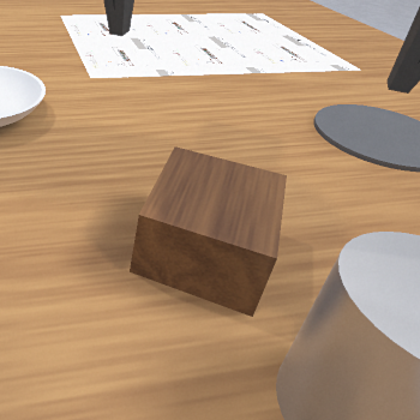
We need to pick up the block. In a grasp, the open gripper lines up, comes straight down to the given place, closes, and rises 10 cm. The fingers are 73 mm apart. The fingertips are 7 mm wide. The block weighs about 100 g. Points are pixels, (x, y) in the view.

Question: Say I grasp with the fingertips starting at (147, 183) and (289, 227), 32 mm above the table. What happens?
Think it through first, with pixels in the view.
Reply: Way in: clear.
The fingers overlap it by 7 mm from their tips.
Width at the pads: 61 mm
Once gripped, the pads press on it head-on.
Weight: about 100 g
Center of mass: (209, 222), 1 mm horizontally from the middle of where it's gripped
The pads can hold that.
Answer: It's held firmly, and lifts cleanly.
